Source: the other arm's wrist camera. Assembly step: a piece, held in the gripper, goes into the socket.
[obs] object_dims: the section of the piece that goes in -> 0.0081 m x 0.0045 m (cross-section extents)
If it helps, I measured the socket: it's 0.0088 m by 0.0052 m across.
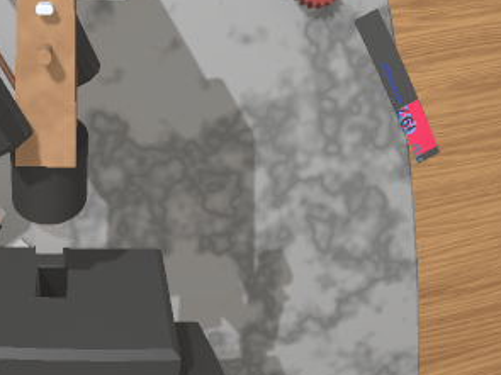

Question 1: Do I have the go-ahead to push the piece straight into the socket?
Yes. It's lined up and straight, so push it straight in.
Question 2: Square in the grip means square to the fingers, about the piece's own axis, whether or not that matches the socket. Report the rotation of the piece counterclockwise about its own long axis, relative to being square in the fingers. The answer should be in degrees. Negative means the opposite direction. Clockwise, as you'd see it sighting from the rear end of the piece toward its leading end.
21
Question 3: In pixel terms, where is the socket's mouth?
x=52, y=281
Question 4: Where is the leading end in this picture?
x=50, y=240
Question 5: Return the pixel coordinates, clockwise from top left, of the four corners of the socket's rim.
x=39, y=266, x=67, y=266, x=66, y=296, x=36, y=296
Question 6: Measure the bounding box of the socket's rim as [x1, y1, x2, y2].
[36, 266, 67, 296]
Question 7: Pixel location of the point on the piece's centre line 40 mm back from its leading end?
x=49, y=10
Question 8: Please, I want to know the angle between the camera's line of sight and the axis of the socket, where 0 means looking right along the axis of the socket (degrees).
52°
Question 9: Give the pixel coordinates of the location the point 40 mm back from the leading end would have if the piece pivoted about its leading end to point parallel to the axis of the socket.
x=48, y=10
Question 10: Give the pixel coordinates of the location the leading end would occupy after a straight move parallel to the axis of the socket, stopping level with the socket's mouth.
x=50, y=281
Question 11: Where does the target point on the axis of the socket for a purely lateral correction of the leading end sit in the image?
x=51, y=240
